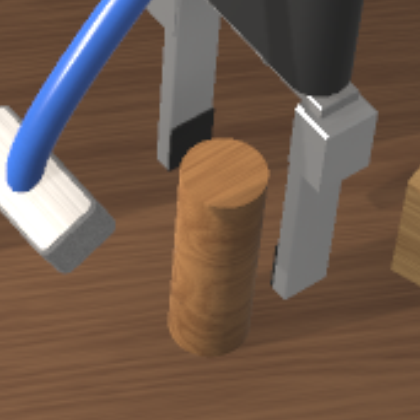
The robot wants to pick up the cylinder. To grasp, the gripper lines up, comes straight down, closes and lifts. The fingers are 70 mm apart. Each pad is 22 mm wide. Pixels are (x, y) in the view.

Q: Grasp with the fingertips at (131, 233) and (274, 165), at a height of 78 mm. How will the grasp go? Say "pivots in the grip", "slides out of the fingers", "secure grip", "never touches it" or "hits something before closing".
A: secure grip
